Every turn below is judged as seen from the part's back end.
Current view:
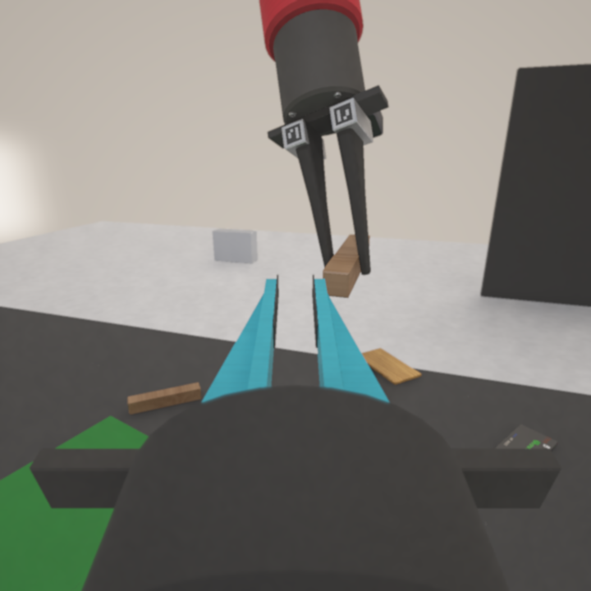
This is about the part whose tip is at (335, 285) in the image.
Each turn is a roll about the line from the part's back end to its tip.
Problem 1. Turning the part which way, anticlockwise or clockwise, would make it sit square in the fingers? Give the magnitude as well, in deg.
Clockwise, 18°
